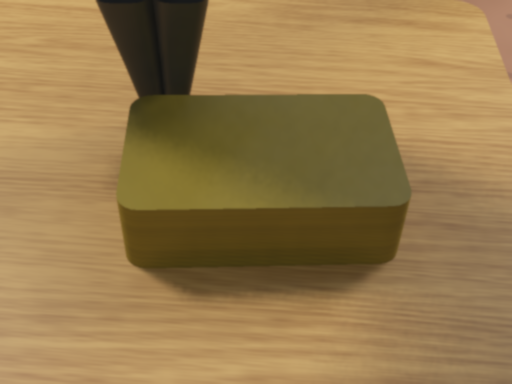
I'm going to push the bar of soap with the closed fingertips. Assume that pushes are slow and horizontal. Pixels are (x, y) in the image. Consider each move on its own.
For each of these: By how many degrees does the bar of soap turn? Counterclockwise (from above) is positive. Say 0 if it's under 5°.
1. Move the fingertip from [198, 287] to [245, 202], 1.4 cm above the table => 0
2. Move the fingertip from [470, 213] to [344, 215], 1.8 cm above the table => -13
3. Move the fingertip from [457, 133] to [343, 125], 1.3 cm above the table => 12
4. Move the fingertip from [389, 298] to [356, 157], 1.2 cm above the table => 40
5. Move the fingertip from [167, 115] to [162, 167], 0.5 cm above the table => 20
